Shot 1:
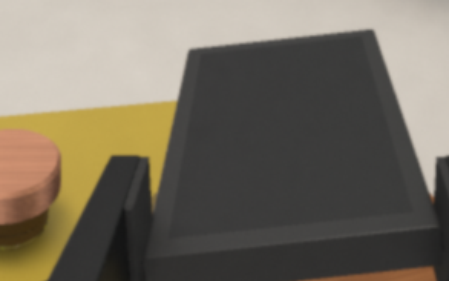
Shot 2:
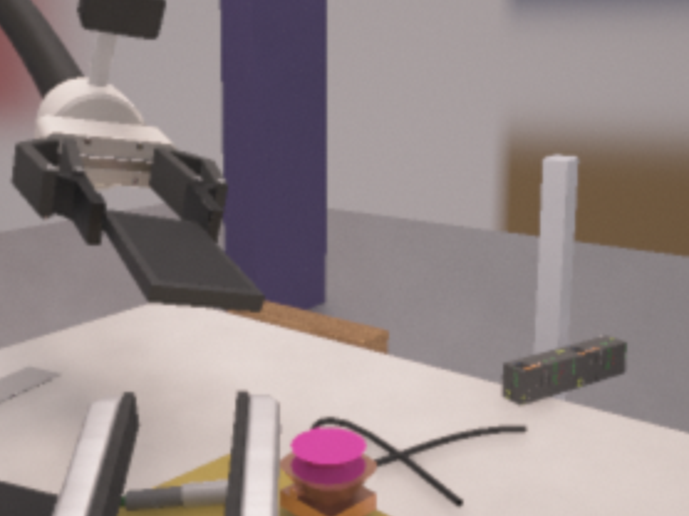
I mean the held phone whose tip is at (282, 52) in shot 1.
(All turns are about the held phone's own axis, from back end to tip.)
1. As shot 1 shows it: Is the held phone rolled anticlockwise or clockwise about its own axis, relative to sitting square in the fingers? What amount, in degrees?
6° anticlockwise

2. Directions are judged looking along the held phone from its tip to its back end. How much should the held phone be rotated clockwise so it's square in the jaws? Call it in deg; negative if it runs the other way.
-6

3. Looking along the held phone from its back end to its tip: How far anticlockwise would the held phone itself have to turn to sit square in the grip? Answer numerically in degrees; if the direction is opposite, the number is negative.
-6
